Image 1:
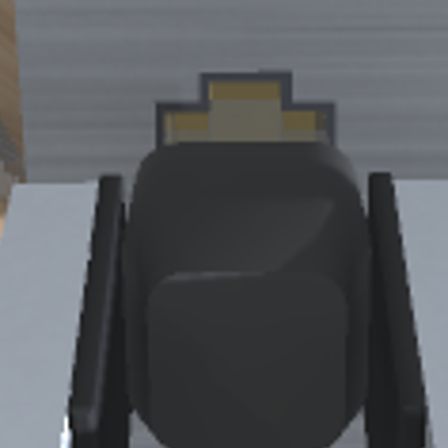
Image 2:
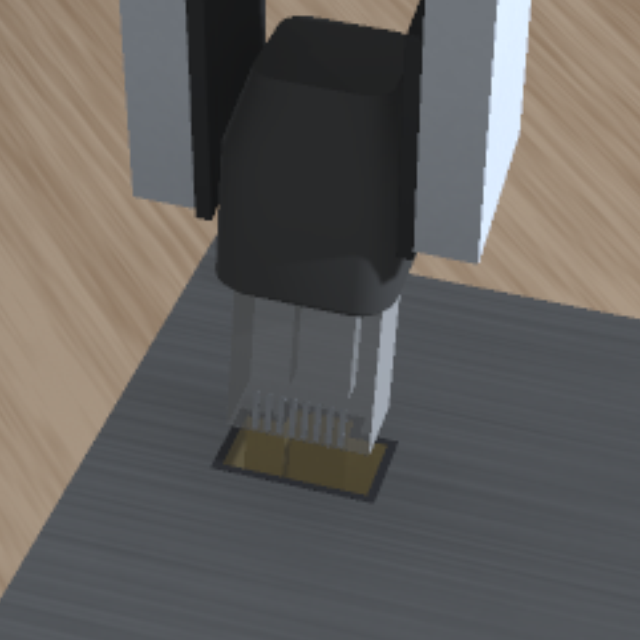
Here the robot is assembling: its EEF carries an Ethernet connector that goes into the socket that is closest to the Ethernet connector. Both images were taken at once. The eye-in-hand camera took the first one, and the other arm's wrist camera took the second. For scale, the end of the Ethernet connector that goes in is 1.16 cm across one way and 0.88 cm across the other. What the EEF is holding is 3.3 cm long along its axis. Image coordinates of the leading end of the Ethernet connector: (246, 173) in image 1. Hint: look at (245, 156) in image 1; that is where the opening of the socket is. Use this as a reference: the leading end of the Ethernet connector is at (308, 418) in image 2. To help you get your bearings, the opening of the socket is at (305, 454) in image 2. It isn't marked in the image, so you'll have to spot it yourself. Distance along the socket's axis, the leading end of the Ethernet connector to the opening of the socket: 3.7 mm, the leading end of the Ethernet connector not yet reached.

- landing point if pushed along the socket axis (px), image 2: (305, 455)
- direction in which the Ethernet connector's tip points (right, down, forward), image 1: [-0.01, -0.41, 0.91]
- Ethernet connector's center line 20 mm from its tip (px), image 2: (324, 204)
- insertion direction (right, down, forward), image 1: [-0.01, -0.41, 0.91]
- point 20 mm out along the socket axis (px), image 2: (321, 245)
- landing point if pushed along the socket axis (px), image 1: (245, 157)
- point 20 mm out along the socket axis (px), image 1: (246, 252)
